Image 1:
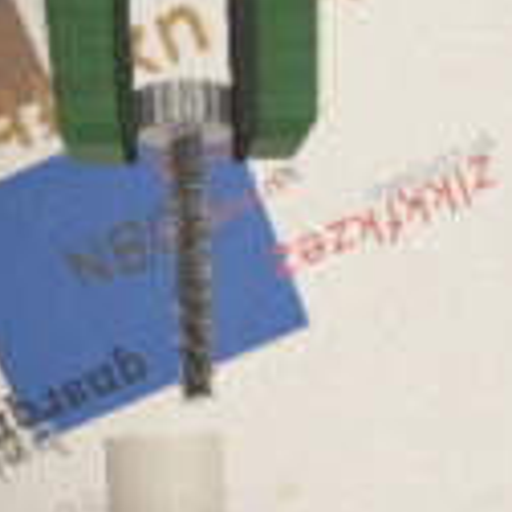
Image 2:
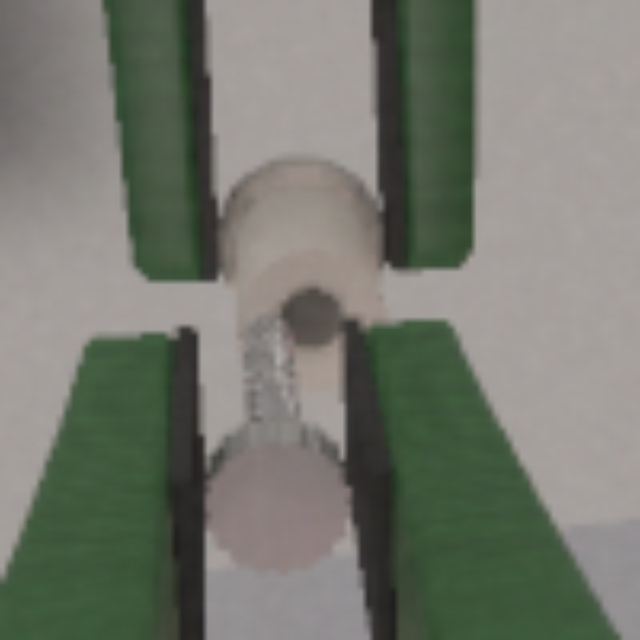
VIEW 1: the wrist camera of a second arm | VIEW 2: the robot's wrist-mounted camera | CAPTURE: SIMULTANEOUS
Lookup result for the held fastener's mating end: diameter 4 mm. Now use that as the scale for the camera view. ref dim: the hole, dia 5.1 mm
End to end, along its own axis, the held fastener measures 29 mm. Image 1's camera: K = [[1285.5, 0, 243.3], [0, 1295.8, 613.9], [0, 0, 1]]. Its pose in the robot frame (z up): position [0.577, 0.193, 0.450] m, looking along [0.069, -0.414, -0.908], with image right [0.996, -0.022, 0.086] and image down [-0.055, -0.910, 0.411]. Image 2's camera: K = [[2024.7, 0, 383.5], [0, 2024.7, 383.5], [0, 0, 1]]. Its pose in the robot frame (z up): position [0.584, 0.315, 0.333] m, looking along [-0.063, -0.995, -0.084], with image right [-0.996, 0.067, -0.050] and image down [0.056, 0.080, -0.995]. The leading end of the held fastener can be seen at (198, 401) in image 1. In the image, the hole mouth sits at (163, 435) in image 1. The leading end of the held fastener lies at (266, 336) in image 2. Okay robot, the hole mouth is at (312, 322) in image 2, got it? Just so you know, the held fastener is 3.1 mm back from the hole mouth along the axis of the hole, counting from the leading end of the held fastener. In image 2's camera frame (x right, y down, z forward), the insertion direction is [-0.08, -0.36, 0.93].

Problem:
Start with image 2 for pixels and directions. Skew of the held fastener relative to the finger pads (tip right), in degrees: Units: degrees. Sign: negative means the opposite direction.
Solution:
0
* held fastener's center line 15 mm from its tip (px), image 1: (190, 246)
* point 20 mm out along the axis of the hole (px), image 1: (152, 227)
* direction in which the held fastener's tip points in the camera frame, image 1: [0.05, 0.99, 0.10]
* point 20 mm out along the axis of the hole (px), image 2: (325, 417)
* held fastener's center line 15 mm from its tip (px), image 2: (271, 416)
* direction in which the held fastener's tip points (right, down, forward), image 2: [-0.08, -0.39, 0.92]
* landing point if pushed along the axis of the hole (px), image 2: (265, 323)
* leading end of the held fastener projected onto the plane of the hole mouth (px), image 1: (199, 433)

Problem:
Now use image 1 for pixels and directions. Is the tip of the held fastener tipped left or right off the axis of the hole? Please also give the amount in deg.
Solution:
0 deg

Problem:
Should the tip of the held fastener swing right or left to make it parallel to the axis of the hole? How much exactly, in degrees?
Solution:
0 deg
